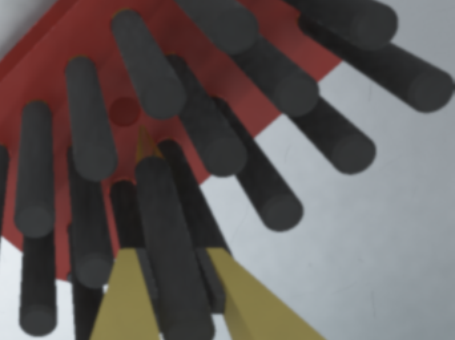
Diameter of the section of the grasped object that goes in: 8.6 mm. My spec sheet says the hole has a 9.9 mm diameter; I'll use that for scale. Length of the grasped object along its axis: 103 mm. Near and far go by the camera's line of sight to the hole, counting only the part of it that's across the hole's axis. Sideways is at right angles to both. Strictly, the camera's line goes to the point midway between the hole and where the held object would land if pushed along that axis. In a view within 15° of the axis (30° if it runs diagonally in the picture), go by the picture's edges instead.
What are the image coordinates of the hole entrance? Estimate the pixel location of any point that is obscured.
(124, 112)
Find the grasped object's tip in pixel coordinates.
(141, 127)
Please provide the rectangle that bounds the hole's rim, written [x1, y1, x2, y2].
[108, 96, 140, 127]
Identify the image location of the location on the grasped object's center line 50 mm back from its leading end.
(158, 199)
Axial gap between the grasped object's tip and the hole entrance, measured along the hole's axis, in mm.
5 mm
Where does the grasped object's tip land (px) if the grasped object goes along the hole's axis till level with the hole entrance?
(139, 122)
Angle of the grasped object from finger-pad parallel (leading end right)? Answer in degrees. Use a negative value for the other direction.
3
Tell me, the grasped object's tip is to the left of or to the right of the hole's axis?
Right
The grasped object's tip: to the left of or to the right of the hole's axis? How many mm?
Right, 3 mm
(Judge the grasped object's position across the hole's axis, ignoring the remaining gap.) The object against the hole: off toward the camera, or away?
away
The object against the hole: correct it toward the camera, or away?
toward the camera
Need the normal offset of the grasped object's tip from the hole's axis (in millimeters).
6 mm
